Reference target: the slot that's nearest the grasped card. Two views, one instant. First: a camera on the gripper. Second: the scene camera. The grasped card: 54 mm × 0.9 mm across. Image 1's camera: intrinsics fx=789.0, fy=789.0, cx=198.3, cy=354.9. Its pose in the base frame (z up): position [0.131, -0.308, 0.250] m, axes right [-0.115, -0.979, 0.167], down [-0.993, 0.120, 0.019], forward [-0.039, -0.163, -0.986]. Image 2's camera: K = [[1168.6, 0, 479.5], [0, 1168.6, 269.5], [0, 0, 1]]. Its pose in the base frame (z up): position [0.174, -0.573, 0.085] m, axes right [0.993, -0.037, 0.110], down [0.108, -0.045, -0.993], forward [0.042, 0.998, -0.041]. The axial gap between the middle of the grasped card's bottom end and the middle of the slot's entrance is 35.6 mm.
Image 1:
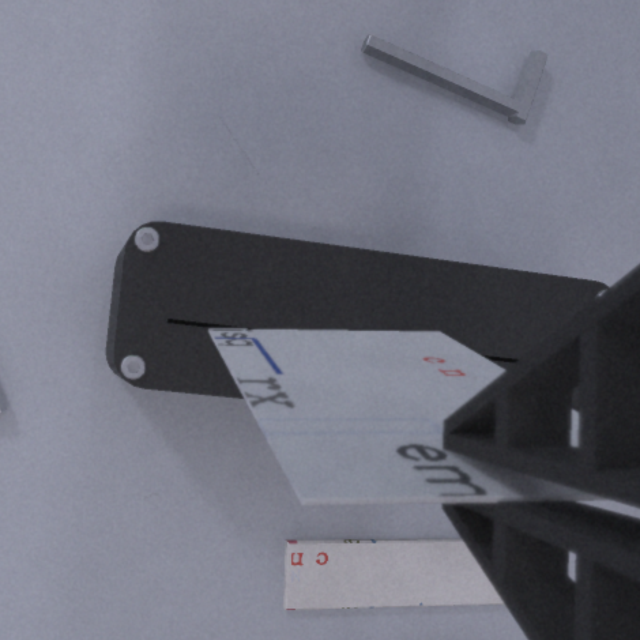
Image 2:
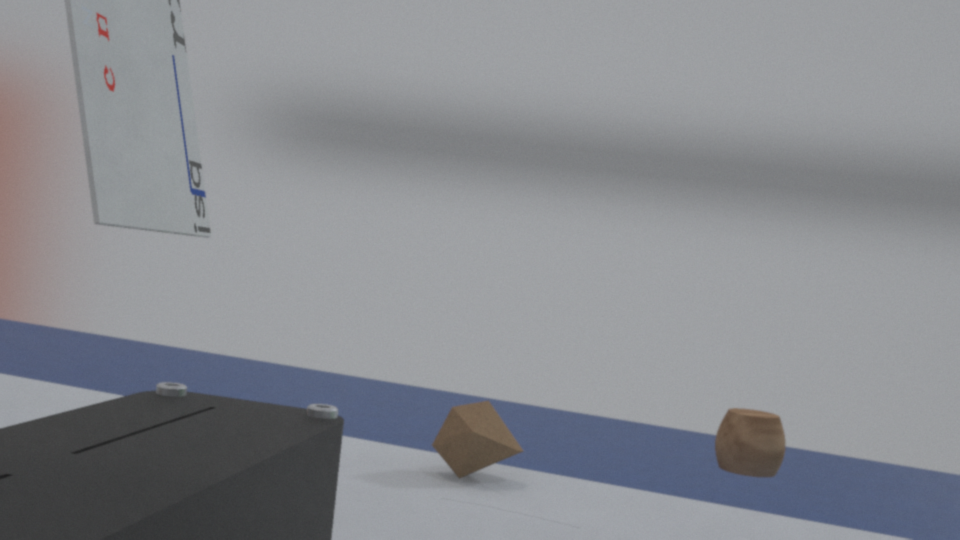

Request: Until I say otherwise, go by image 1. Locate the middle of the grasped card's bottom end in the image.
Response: (326, 331)
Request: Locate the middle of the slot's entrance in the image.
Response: (266, 332)
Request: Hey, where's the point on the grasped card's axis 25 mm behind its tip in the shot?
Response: (360, 362)
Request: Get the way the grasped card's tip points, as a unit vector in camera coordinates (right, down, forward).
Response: [-0.12, -0.27, 0.96]
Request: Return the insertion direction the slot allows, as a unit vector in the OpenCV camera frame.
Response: [-0.17, -0.02, 0.99]
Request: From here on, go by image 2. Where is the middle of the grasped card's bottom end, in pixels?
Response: (160, 231)
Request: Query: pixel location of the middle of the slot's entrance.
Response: (152, 427)
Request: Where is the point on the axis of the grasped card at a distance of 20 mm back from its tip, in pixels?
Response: (145, 119)
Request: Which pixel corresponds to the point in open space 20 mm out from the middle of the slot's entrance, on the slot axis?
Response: (163, 317)
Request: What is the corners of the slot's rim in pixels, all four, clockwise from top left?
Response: (72, 451), (209, 407), (214, 408), (80, 453)
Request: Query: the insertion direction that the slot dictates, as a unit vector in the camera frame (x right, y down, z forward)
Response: [-0.11, 0.99, 0.04]
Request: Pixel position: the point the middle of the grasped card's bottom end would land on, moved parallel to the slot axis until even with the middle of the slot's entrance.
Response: (140, 431)
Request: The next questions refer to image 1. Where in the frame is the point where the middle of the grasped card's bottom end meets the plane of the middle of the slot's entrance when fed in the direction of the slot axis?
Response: (283, 333)
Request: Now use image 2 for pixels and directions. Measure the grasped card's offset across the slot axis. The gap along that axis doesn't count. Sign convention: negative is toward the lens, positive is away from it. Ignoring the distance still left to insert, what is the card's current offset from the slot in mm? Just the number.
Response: -5
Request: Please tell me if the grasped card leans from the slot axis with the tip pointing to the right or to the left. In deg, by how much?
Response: 13° right
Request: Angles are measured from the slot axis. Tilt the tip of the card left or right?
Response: Left
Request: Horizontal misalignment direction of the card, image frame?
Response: left
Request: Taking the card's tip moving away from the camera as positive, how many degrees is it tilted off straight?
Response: -7°
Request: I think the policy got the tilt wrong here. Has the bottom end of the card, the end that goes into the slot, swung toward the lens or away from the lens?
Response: toward
